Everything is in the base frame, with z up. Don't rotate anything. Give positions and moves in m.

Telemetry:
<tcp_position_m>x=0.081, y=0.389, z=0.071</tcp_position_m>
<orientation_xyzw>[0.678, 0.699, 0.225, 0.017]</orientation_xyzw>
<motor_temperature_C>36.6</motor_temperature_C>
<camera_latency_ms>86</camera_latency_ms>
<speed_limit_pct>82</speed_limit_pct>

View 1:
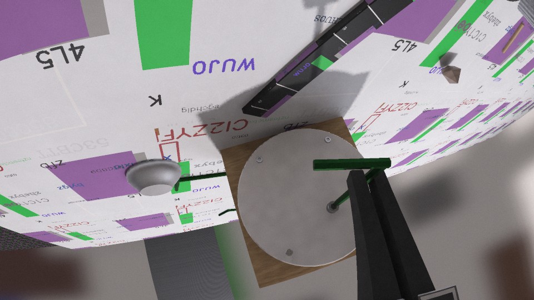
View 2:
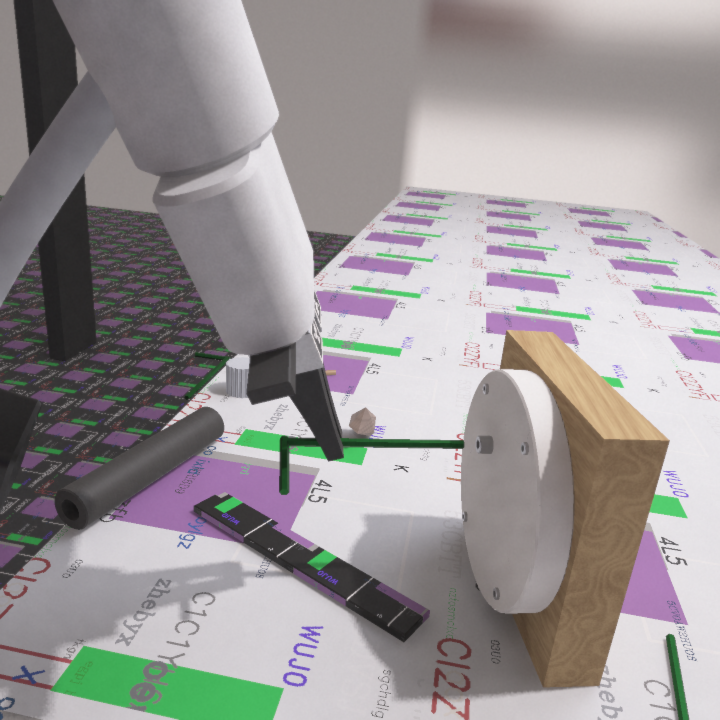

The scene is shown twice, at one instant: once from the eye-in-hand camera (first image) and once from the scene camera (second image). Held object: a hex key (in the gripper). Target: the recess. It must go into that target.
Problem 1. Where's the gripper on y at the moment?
0.389 m
